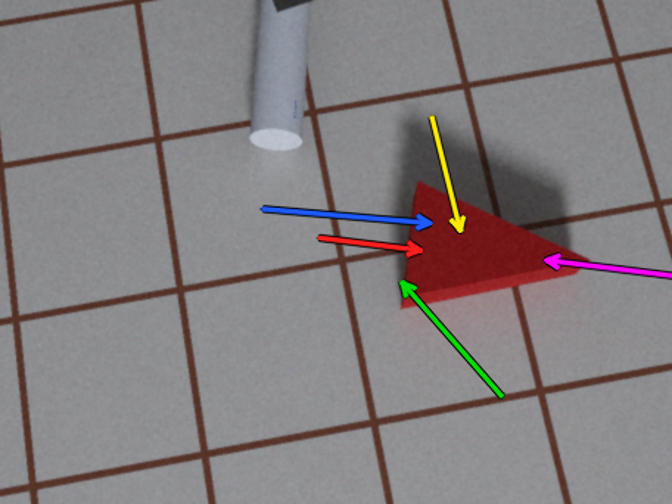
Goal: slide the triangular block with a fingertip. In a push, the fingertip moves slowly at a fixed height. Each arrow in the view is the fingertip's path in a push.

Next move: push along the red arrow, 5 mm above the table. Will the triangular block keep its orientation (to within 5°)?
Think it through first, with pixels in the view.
The push goes from [319, 238] to [420, 250].
In the view, it goes mostly right.
The center of mass is at [466, 253].
The push's line passes through the center of mass.
Pushing right, through the center of mass, slides it with almost no turn.
Answer: Yes.
